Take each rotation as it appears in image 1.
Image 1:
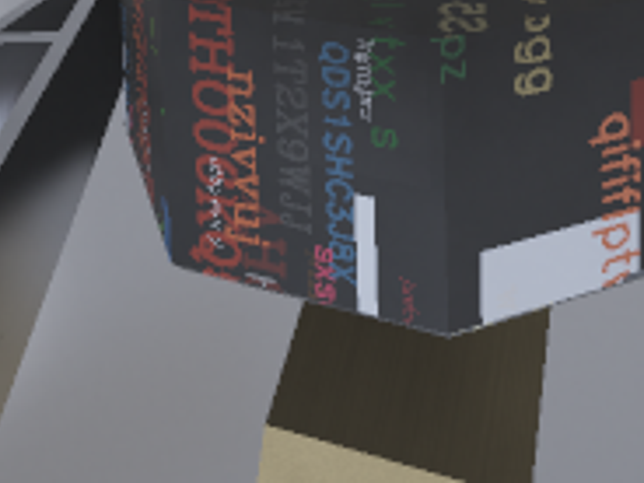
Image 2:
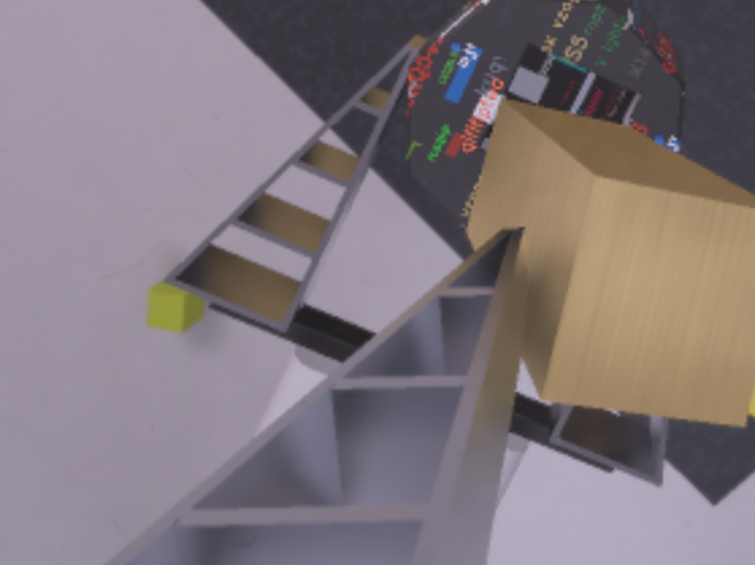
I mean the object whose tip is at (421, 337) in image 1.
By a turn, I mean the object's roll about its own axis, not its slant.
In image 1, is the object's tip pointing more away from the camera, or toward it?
Toward

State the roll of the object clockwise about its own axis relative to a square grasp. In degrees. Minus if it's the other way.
-16

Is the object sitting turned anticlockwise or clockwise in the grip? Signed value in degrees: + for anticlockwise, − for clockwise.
16
